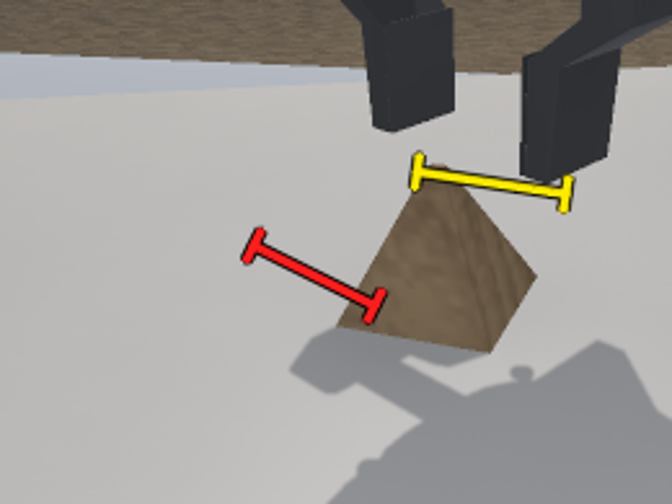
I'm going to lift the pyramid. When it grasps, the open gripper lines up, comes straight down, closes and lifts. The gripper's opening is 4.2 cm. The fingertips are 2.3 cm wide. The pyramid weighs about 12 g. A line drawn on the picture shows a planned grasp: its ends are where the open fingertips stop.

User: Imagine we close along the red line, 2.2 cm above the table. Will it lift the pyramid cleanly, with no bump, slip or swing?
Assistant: No.
